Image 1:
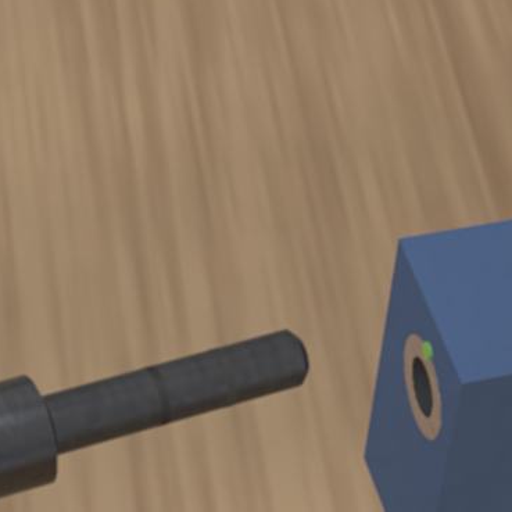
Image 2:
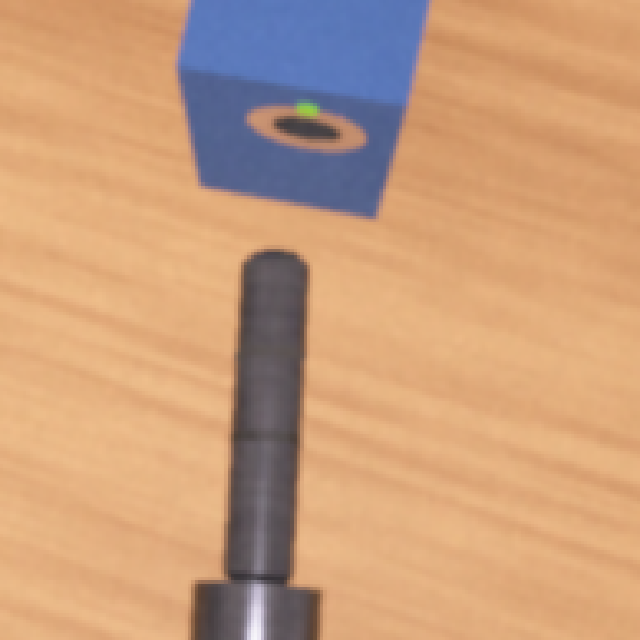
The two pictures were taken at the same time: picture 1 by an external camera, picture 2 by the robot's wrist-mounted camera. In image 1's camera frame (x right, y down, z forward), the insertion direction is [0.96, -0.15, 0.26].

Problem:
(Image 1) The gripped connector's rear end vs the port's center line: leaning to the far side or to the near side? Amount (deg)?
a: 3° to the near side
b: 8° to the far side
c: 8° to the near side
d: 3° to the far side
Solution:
c

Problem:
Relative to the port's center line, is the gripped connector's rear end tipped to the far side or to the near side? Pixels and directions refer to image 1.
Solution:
Near side

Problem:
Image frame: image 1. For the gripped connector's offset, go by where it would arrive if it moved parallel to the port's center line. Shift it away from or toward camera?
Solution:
Away

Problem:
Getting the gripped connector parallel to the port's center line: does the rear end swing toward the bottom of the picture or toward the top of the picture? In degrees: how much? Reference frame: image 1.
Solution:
Up, 5°

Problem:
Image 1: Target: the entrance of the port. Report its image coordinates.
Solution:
[422, 387]

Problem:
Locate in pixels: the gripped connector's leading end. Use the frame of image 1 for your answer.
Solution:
[299, 355]

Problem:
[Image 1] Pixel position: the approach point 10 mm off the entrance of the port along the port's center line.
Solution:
[337, 402]

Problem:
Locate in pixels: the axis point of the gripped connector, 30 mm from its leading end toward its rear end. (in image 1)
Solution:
[36, 429]

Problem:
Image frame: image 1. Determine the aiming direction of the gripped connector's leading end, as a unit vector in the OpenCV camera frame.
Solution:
[0.89, -0.21, 0.40]

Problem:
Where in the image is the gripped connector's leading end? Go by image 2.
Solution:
[276, 256]

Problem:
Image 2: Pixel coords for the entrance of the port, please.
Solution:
[306, 129]

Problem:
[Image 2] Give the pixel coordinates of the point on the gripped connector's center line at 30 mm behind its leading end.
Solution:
[257, 586]

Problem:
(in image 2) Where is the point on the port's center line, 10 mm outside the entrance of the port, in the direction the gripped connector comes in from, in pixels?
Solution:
[285, 227]

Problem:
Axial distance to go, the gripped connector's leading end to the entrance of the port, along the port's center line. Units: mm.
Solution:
15.2 mm

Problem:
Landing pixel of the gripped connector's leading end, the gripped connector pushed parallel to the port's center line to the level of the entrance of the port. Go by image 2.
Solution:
[310, 95]

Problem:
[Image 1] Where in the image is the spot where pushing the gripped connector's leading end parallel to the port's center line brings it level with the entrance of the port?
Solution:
[433, 331]

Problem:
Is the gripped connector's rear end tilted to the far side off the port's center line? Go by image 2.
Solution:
No

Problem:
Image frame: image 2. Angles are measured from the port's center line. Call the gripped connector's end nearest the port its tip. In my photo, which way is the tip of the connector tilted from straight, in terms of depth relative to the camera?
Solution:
Away from the camera
